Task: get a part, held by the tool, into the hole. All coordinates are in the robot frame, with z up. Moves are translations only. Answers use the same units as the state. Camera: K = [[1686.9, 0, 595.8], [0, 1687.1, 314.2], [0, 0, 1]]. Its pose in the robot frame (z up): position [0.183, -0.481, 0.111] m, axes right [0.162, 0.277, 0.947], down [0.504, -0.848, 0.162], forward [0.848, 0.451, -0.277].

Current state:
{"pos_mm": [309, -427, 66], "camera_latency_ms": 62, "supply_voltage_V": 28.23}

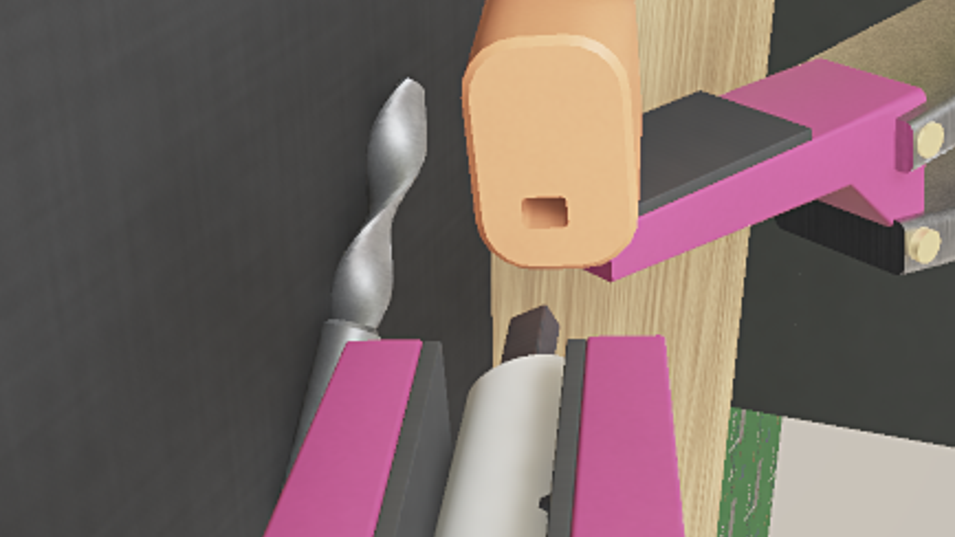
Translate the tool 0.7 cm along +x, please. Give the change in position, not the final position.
[7, 0, 0]

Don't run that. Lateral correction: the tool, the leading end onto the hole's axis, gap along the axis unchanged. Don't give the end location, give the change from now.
[-2, 1, 0]
